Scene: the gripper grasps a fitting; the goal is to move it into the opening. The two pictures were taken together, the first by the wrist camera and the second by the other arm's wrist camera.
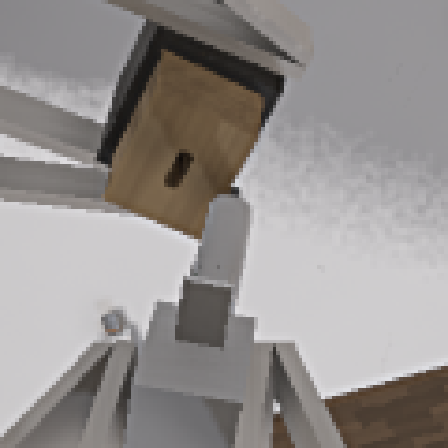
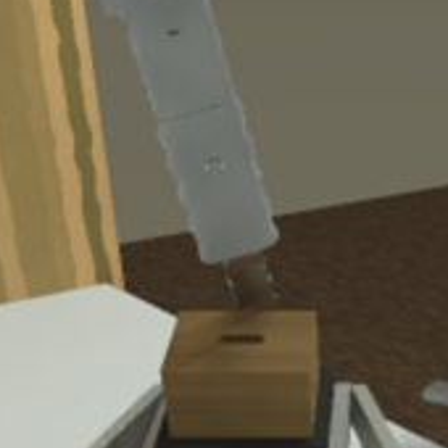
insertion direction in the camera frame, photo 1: [0.02, -0.70, 0.71]
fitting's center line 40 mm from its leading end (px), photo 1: (185, 420)
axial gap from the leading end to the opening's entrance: 0.0 cm
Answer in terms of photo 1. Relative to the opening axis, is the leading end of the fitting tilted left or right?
right
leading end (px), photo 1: (233, 205)
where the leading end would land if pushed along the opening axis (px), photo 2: (257, 305)
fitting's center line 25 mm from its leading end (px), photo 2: (180, 57)
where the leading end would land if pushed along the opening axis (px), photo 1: (234, 202)
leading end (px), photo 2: (256, 301)
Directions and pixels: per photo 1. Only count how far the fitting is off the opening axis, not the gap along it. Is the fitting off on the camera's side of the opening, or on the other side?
the other side
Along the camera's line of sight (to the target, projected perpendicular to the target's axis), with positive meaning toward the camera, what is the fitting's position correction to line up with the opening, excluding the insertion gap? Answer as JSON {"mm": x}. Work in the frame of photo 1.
{"mm": 3}
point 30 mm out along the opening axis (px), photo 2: (205, 6)
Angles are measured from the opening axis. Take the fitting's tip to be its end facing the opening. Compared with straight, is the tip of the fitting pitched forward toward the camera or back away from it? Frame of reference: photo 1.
The tip is pitched back away from the camera.
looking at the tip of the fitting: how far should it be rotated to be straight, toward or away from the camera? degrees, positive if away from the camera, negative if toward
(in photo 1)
-11°
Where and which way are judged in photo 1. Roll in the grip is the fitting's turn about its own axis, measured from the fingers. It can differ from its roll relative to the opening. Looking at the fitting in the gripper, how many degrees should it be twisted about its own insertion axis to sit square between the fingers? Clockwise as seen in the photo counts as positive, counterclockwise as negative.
-11°
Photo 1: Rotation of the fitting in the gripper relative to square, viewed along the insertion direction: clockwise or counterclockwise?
Clockwise
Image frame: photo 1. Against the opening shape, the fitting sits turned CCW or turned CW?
CCW
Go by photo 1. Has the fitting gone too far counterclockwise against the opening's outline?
Yes
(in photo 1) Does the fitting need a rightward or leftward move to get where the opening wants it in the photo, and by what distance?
Leftward, 6 mm
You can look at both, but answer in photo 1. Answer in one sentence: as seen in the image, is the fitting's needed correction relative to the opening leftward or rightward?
Its needed correction is leftward.
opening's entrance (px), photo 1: (178, 169)
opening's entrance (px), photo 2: (241, 339)
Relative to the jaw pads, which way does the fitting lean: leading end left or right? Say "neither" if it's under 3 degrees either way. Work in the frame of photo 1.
neither
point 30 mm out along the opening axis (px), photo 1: (139, 371)
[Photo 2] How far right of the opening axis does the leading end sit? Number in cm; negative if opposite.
0.2
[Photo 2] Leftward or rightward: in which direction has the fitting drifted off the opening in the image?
Rightward
